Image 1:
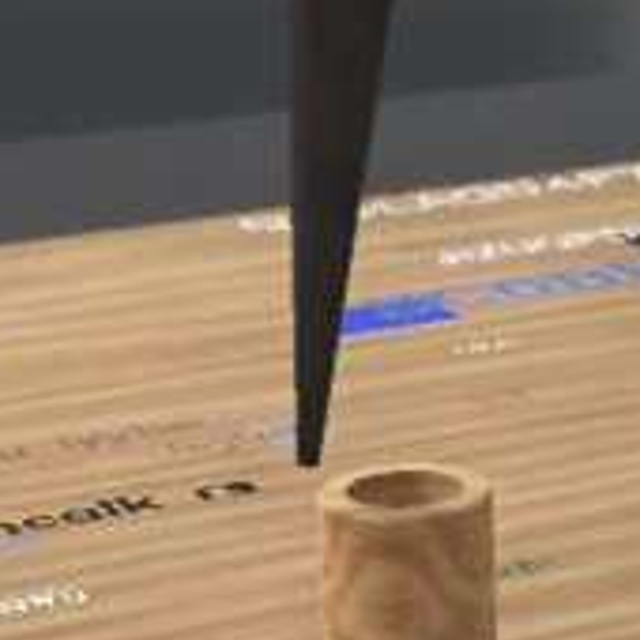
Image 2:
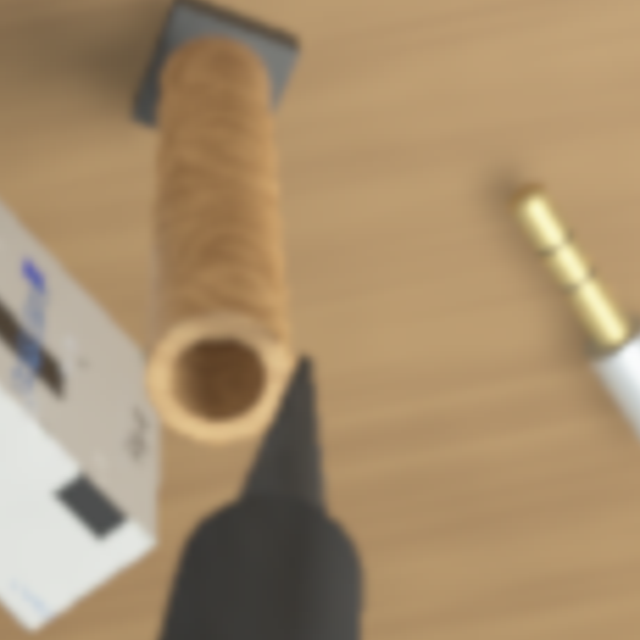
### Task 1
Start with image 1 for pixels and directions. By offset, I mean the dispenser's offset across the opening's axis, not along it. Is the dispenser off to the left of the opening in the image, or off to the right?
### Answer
It's off to the left.
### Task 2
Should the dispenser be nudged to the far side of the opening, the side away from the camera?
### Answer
Yes
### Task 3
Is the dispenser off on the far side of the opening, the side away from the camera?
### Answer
No
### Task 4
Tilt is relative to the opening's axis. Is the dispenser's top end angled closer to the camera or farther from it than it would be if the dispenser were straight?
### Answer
It's angled closer to the camera.
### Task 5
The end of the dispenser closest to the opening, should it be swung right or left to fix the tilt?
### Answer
It should be swung right.
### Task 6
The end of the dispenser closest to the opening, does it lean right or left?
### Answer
It leans left.
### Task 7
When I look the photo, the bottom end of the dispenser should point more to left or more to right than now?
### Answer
right
